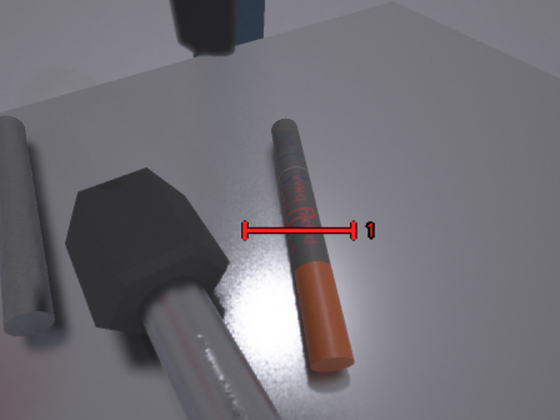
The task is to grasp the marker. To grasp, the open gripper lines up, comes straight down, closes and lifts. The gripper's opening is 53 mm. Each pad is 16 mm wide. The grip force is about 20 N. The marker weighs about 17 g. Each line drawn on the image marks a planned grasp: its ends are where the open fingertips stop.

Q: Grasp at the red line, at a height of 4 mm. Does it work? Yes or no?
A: Yes
